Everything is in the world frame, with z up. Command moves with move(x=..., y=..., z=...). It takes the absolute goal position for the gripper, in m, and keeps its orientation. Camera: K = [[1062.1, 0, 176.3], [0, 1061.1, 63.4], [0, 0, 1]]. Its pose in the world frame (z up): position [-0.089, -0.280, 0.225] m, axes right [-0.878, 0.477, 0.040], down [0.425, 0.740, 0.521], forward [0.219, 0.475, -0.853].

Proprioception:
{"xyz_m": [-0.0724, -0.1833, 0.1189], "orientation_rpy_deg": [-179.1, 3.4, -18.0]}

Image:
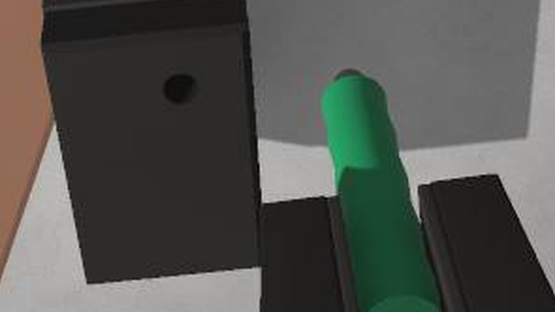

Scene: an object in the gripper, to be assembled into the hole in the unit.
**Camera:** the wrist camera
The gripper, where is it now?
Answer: [-0.0724, -0.1833, 0.1189]
